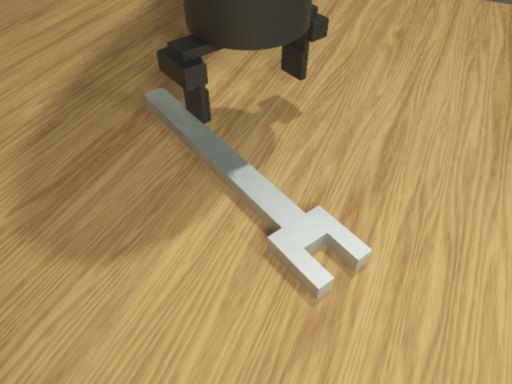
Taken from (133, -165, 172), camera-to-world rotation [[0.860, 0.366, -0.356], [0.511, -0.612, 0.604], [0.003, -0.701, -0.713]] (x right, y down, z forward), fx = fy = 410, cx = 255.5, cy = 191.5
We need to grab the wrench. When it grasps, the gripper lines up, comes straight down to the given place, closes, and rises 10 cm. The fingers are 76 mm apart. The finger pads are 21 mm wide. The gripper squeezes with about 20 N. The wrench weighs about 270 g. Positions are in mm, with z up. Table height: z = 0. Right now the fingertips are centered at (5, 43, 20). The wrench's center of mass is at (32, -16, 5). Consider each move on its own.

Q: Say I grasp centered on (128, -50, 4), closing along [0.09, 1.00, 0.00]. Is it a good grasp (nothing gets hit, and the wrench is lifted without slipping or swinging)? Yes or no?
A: No

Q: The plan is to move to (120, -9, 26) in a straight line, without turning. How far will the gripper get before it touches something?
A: All the way

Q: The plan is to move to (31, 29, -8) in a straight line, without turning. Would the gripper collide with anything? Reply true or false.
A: true

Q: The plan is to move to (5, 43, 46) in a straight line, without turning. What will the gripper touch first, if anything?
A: Nothing

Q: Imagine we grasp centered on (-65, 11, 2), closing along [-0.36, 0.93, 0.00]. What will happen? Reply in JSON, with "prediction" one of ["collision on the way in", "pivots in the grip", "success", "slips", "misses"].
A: {"prediction": "pivots in the grip"}

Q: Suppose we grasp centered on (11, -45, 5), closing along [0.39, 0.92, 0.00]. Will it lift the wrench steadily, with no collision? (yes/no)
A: no

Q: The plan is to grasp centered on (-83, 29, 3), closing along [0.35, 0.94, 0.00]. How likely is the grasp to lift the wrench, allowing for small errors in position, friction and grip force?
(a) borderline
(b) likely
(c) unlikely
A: c

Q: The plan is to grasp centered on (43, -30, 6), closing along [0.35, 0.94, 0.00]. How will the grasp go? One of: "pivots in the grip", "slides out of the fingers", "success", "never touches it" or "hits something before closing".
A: success

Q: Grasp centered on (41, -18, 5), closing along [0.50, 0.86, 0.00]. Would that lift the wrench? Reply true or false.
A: true

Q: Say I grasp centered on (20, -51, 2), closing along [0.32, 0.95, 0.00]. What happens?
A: A finger hits the wrench on the way in.

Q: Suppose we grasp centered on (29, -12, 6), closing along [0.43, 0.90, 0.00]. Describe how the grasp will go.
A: It's held firmly, and lifts cleanly.

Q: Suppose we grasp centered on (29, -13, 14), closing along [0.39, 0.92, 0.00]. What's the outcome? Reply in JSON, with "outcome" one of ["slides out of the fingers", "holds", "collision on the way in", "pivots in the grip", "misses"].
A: {"outcome": "misses"}
